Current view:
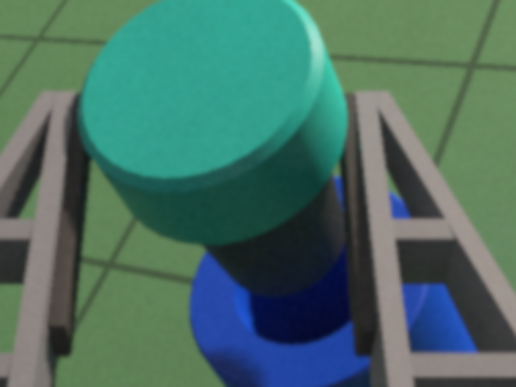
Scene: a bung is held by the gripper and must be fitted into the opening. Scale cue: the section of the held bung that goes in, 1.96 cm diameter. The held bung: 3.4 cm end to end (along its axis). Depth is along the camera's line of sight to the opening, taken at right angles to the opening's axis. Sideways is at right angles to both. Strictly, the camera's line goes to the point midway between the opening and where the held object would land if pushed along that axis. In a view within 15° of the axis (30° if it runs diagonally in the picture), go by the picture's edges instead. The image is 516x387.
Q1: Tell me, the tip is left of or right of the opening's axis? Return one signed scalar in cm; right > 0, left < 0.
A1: 0.00
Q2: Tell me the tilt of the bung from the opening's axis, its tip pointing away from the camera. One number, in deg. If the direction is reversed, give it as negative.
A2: 7
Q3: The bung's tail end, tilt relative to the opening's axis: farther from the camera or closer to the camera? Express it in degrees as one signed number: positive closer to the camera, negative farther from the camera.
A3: 7
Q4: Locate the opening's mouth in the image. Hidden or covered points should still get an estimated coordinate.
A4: (304, 276)
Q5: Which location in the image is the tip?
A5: (281, 236)
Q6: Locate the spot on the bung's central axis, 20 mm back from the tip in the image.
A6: (233, 146)
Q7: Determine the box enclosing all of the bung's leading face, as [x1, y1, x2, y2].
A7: [220, 180, 345, 296]
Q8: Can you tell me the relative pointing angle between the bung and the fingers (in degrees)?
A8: 90
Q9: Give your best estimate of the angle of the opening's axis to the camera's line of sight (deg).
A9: 39
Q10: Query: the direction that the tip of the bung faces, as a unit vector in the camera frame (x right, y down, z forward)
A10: [0.30, 0.66, 0.69]
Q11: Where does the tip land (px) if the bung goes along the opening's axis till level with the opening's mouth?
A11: (305, 277)
